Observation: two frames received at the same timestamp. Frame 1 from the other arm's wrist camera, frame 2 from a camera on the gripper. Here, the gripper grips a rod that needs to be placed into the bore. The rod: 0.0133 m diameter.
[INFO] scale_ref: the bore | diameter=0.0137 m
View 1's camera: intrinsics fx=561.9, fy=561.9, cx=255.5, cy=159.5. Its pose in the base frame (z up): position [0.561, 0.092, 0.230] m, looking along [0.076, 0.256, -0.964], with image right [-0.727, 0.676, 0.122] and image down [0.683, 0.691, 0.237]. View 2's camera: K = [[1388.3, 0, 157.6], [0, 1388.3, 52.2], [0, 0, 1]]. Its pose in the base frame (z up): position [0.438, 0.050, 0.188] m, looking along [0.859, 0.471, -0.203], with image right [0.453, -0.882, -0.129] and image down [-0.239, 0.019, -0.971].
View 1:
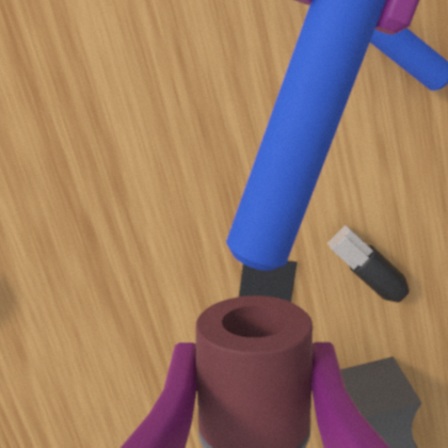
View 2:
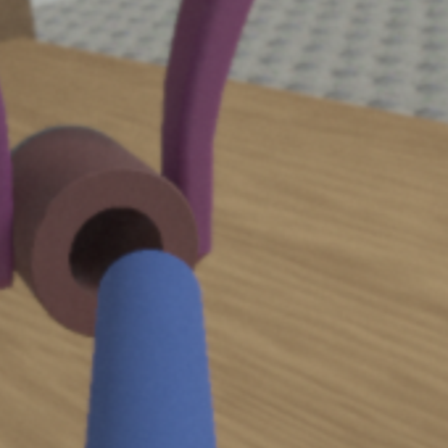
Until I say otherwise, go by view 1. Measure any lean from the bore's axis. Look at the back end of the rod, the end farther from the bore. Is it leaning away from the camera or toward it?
Away

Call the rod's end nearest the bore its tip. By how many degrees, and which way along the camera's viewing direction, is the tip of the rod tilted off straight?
2° toward the camera
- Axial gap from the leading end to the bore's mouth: 13.4 mm
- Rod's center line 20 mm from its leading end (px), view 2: (150, 360)
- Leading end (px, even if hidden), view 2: (149, 293)
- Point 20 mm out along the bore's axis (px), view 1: (253, 231)
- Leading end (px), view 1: (253, 259)

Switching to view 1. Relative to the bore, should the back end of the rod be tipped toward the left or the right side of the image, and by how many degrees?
Toward the left side, 19 degrees

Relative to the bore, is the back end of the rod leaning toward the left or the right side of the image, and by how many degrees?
Toward the right side, 19 degrees
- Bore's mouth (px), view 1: (254, 321)
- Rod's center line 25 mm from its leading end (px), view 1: (294, 147)
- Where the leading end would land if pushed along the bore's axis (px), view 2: (117, 260)
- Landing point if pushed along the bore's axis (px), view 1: (253, 318)
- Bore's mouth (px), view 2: (116, 254)
